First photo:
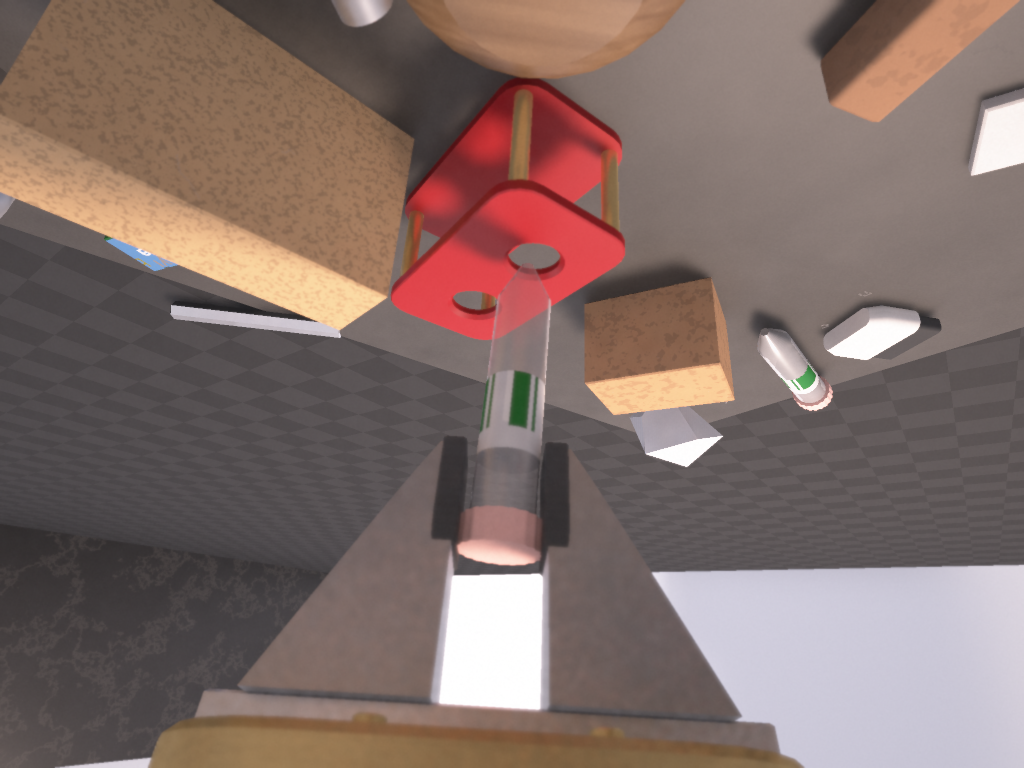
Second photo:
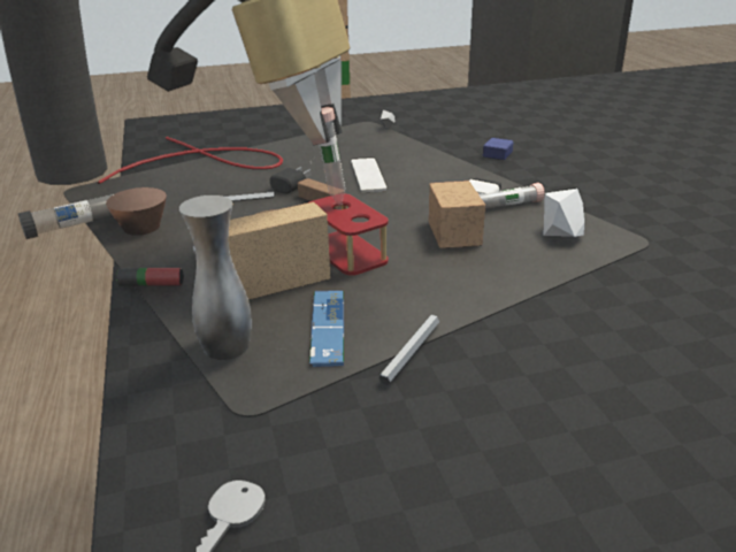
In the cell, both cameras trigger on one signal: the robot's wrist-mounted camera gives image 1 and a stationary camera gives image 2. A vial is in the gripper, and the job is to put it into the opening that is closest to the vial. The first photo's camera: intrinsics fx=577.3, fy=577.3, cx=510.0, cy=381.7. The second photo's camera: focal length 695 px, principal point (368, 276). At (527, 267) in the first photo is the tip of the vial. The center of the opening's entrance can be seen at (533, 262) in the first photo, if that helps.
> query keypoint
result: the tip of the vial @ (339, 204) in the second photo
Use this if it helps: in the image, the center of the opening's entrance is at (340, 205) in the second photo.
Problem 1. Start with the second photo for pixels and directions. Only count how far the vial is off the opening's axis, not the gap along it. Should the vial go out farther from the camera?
Yes
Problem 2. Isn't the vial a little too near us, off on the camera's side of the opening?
Yes
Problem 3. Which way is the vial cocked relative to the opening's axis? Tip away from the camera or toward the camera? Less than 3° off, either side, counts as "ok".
ok
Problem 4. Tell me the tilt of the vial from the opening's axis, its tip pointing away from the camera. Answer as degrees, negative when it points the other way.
-1
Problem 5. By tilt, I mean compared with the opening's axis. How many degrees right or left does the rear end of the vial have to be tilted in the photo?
8° right.
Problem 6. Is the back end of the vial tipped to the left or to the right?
left
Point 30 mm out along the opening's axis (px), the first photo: (529, 356)
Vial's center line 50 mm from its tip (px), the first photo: (511, 422)
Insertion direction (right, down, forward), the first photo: [0.06, -0.91, 0.41]
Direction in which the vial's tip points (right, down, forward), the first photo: [0.09, -0.84, 0.53]
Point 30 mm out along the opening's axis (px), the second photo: (339, 172)
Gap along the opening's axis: 1.7 mm
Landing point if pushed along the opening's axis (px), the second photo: (339, 206)
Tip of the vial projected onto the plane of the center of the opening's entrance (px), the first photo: (527, 262)
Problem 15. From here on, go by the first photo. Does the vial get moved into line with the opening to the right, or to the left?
right
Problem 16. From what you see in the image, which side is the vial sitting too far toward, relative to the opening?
The left
